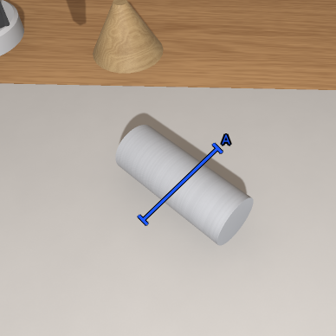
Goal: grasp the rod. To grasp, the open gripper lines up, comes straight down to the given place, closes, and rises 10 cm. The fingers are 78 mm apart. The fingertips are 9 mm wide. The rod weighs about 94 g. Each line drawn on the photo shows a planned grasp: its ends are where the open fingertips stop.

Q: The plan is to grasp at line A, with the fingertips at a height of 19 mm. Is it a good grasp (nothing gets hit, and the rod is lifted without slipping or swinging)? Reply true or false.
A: true
